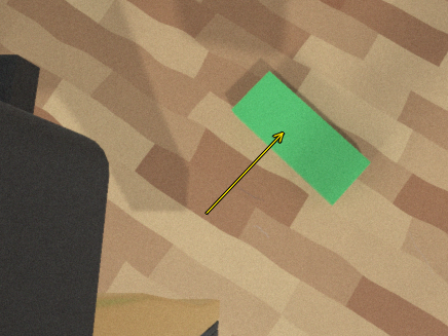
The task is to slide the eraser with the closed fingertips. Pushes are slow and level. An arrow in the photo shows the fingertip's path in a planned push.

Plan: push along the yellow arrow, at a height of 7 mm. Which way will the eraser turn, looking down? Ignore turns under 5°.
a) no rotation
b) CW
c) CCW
b
